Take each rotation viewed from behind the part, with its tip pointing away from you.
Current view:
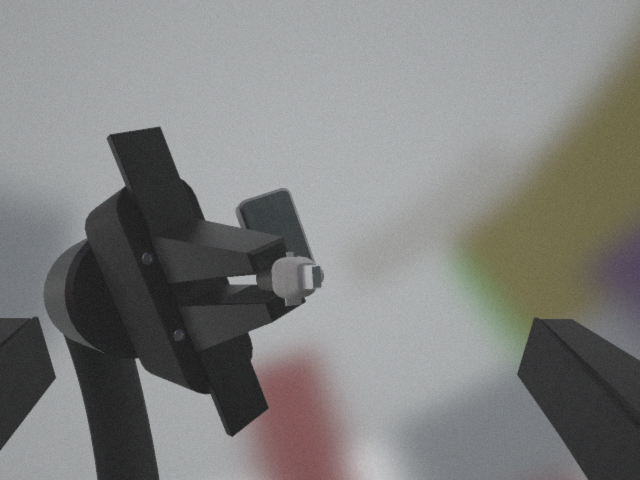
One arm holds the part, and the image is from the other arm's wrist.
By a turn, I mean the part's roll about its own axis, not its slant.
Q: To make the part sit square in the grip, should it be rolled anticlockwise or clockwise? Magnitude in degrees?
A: 19 degrees clockwise
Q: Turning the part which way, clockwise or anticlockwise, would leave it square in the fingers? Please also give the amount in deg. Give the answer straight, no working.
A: 19 degrees clockwise
